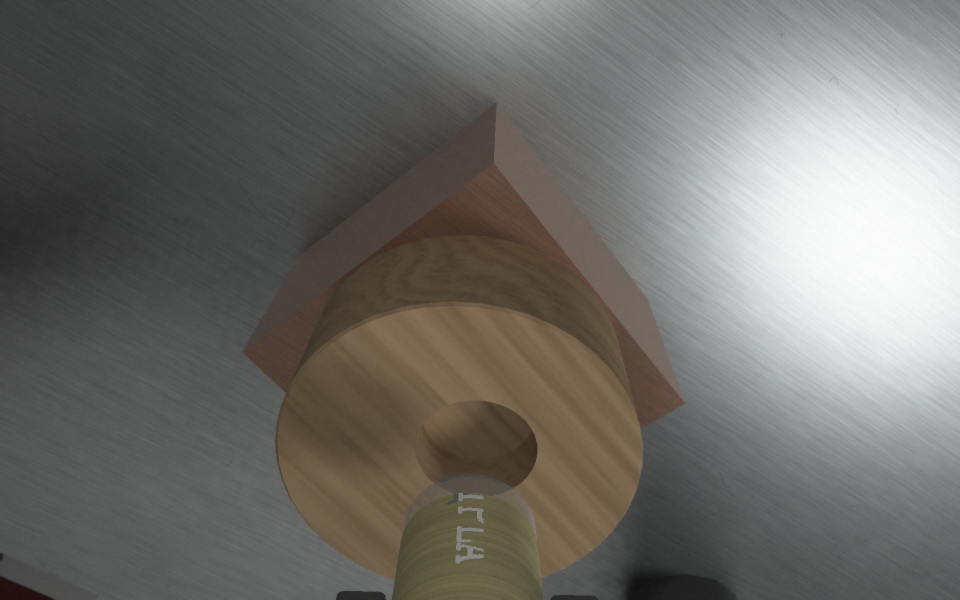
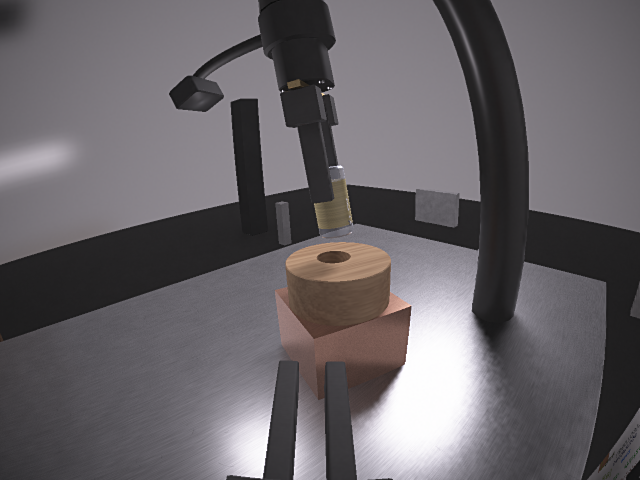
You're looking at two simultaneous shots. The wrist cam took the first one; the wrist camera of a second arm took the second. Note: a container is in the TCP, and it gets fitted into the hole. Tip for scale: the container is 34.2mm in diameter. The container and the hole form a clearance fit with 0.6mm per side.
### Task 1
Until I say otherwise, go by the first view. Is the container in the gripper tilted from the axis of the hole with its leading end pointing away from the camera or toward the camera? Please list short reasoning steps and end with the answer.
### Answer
If it were straight, the container would be seen about 45° from end-on
It's seen about 37° from end-on
Its back end leans 45 - 37 = 8° toward the camera, so its leading end points away from the camera
Answer: away
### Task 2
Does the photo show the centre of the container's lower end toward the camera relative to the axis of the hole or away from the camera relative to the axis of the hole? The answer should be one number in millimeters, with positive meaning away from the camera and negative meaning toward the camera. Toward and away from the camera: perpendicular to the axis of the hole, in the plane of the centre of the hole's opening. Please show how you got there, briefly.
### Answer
The first view: leading end at (469, 526), hole at (476, 450)
The second view: leading end at (337, 233), hole at (333, 256)
Let g be the gap along the axis, d the offset away from the first view's camera, and s the offset to the right in the first view
s ≈ -0.6 mm
In the first view it looks 19.5 mm out along the axis: 0.63 g + 0.77 d = 19.5
In the second view it looks 22.8 mm out along the axis: 0.93 g - 0.09 d + 0.35 s = 22.8
Solving: g = 25.2 mm, d = 4.7 mm
Answer: 4.7
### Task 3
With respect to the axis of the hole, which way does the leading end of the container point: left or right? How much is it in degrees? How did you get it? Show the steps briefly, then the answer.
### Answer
Leading end at (469, 526)
20 mm back along its center line: (468, 579)
If it were straight, that would be at (465, 588)
The difference has a component of 2.0 px right
At about 4.22 px/mm, that's 2.0 / 4.22 = 0.5 mm
Its back end leans asin(0.5 / 20) = 1° that way, so its leading end points left
Answer: 1 degree left
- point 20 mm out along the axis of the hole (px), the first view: (473, 499)
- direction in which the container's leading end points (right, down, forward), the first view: [0.00, -0.34, 0.94]
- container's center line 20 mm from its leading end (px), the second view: (333, 214)
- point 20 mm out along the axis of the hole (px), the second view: (332, 238)
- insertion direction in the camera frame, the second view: [0.05, 0.95, 0.31]
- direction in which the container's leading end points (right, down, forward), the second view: [0.18, 0.95, 0.25]
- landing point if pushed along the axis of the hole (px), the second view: (337, 257)
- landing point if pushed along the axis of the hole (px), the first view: (473, 462)
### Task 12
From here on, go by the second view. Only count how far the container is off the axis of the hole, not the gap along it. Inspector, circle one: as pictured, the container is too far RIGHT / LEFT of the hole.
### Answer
Right
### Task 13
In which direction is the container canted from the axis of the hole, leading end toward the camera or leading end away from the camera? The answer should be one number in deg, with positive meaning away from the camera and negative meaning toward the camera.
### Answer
-3
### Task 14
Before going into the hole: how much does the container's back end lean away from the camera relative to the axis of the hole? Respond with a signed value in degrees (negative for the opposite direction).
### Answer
3
